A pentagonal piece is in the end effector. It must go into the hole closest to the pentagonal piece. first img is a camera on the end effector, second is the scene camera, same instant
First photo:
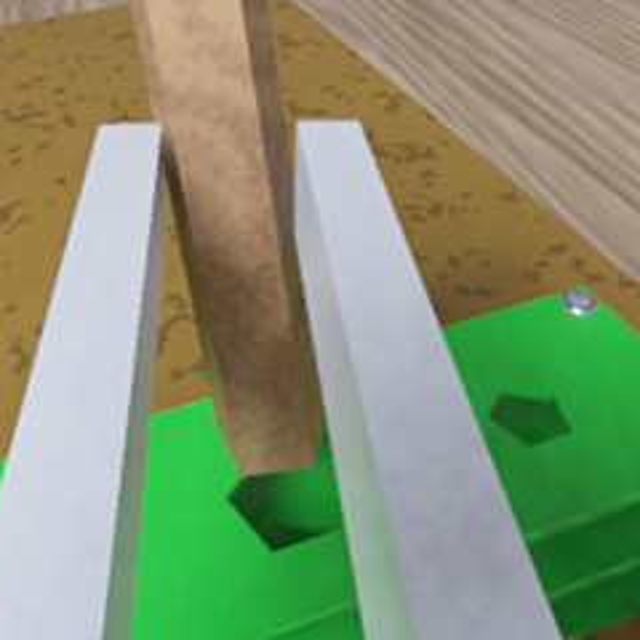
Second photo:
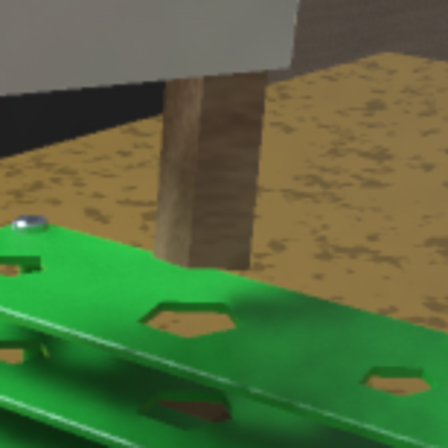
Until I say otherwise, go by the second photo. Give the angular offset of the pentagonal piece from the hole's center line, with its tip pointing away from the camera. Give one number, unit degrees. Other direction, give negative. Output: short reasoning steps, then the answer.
If it were straight, the pentagonal piece would be seen about 72° from end-on
It's seen about 80° from end-on
Its top leans 80 - 72 = 8° away from the camera, so its tip points towards the camera
=> -8
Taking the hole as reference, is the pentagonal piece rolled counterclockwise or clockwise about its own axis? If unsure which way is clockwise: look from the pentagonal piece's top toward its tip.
Clockwise
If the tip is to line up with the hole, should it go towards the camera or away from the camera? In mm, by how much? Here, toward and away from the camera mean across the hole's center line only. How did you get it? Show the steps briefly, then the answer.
The second photo: tip at (206, 261), hole at (191, 317)
The first photo: tip at (273, 434), hole at (288, 495)
Let g be the gap along the axis, d the offset away from the second photo's camera, and s the offset to the right in the second photo
s ≈ 2.3 mm
In the second photo it looks 9.5 mm out along the axis: 0.94 g + 0.34 d = 9.5
In the first photo it looks -1.8 mm across the axis (right is positive): -0.85 d + 0.53 s = -1.8
Solving: g = 8.8 mm, d = 3.6 mm
=> 3.6 mm towards
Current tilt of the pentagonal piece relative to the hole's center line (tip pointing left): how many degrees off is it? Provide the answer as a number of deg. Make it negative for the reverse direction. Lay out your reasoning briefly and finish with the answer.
Tip at (206, 261)
20 mm back along its center line: (216, 140)
If it were straight, that would be at (210, 143)
The difference has a component of 6.3 px right
At about 6.01 px/mm, that's 6.3 / 6.01 = 1.0 mm
Its top leans asin(1.0 / 20) = 3° that way, so its tip points left
=> 3
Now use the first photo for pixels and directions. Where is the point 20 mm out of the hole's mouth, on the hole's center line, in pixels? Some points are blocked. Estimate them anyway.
(283, 401)
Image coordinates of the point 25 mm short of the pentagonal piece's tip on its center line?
(249, 296)
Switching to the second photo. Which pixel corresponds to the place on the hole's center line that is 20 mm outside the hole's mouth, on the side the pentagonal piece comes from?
(194, 202)
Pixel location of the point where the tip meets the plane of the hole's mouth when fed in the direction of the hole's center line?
(204, 310)
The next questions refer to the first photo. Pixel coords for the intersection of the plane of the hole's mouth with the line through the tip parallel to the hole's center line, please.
(275, 474)
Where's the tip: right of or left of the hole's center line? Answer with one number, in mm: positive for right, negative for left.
-1.8
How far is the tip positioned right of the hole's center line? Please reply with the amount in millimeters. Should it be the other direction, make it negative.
-1.8
